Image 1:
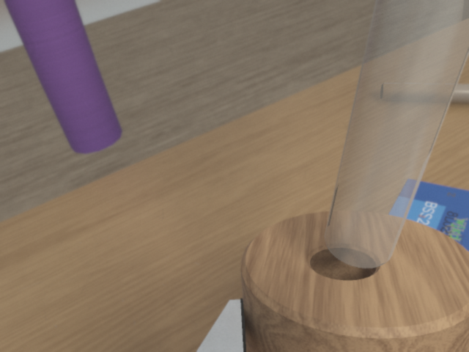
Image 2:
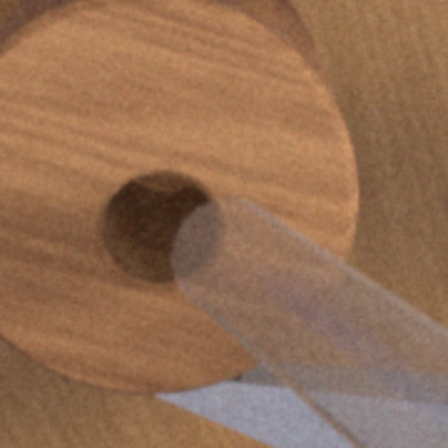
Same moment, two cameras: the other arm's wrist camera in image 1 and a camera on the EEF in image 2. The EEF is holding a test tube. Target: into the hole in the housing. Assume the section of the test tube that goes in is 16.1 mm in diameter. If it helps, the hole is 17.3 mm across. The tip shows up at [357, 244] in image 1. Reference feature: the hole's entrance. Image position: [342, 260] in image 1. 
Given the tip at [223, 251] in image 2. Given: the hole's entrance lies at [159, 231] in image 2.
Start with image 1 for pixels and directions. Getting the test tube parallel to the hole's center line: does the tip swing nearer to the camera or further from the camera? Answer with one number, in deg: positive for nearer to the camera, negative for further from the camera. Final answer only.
18
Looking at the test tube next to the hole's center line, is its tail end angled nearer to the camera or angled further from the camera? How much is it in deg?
18° nearer
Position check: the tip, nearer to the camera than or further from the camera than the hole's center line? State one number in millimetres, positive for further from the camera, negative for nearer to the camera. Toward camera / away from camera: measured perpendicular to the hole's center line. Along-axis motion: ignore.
-8.4
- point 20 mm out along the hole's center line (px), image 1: [344, 190]
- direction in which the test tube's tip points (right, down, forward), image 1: [-0.02, 0.78, 0.63]
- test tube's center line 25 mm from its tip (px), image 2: [295, 307]
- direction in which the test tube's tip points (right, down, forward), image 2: [-0.35, -0.22, 0.91]
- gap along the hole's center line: 9.6 mm
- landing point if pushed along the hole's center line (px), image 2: [221, 228]
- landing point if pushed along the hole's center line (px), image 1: [356, 278]
